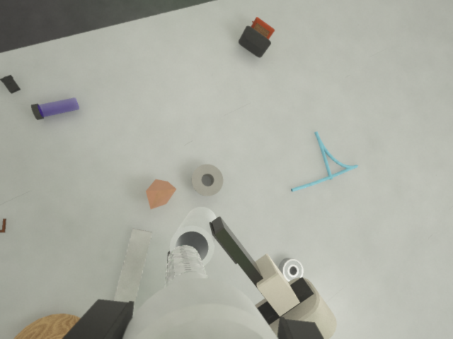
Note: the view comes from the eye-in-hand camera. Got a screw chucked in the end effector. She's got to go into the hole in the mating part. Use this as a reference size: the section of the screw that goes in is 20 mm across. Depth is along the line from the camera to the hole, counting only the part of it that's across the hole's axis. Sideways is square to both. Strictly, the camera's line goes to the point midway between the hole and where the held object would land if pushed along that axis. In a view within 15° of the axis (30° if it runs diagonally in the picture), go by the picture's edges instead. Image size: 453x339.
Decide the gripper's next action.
Swing the screw's rear end 7 degrees to the left and 9 degrees away from the viewer, pivoting on its tip. Move the screw 1.5 mm to the right and 5.3 mm toward the viewer. Then push it straight in.
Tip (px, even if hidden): [183, 261]
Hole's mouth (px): [191, 247]
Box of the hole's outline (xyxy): [175, 231, 208, 263]
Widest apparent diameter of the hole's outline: 33 px
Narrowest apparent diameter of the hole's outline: 32 px
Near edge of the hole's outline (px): [197, 232]
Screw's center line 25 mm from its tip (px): [185, 273]
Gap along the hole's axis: 12.5 mm
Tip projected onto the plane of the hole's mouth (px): [186, 254]
